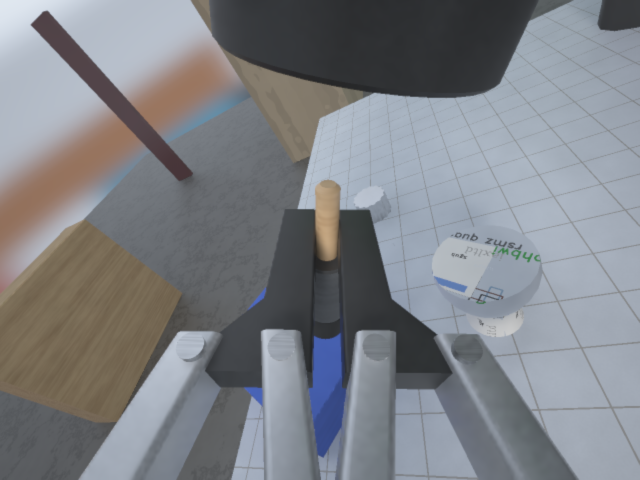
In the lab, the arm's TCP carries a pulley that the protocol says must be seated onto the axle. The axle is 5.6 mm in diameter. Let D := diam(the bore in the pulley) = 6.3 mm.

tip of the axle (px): [328, 183]
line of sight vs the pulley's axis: 81 degrees
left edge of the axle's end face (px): [319, 183]
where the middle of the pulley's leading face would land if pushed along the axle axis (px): [347, 183]
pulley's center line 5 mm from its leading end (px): [362, 16]
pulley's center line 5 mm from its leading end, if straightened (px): [358, 16]
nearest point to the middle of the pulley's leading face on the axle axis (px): [330, 53]
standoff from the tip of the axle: 24 mm
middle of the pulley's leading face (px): [355, 53]
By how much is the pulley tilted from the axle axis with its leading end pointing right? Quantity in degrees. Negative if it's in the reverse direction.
-7
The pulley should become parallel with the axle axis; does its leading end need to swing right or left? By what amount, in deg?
right, 7 degrees
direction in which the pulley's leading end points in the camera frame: [-0.13, 0.75, 0.65]
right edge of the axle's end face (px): [336, 184]
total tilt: 7 degrees
